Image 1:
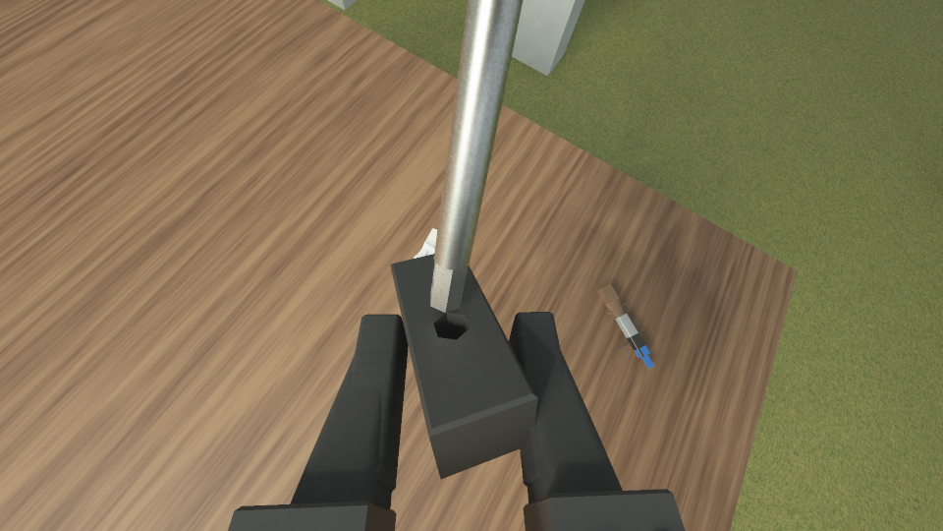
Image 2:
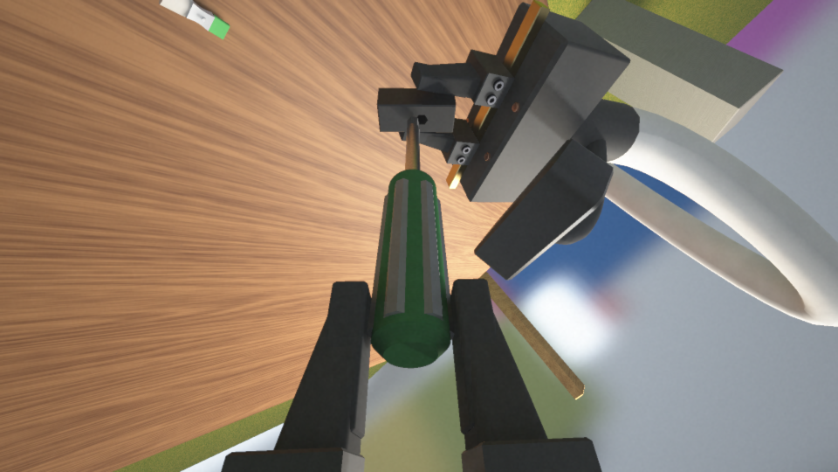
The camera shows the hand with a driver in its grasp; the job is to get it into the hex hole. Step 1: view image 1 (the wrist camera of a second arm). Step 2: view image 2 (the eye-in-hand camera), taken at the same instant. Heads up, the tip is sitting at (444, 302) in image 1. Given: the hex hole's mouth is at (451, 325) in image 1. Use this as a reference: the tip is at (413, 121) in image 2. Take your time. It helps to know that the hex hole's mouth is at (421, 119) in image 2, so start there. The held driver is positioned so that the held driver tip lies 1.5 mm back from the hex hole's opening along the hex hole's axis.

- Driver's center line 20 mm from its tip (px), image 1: (460, 207)
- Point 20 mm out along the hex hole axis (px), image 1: (439, 234)
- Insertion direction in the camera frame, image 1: [0.05, 0.78, 0.62]
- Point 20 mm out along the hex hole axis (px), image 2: (422, 144)
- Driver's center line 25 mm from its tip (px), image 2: (412, 142)
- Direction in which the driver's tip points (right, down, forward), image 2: [-0.02, -0.66, 0.75]
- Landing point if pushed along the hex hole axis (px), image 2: (413, 119)
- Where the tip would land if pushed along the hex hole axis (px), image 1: (445, 308)

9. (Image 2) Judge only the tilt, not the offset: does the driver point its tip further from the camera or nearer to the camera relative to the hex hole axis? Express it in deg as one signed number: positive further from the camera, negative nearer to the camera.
14

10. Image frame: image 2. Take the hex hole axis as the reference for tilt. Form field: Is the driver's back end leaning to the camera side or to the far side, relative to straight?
The back end leans 14° to the camera side.

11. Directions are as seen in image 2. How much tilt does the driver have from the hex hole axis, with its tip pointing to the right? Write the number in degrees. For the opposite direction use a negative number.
0

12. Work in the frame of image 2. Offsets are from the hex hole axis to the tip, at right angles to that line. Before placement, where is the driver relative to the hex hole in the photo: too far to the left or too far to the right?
It's too far to the left.

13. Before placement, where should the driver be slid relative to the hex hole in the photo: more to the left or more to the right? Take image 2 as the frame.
It should be slid more to the right.

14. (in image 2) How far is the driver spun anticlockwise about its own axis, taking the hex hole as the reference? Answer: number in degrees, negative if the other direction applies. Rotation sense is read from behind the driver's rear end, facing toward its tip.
-13

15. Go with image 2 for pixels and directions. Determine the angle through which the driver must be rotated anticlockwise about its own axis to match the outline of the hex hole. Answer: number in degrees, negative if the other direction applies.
13
